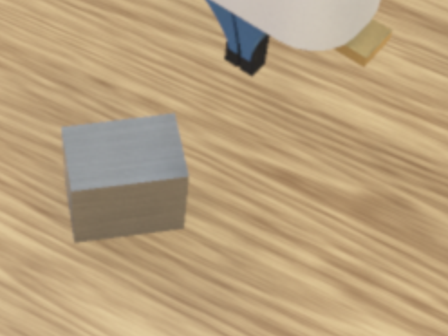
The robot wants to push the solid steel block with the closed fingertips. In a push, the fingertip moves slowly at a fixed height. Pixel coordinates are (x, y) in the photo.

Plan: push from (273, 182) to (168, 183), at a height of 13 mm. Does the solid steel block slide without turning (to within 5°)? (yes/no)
yes
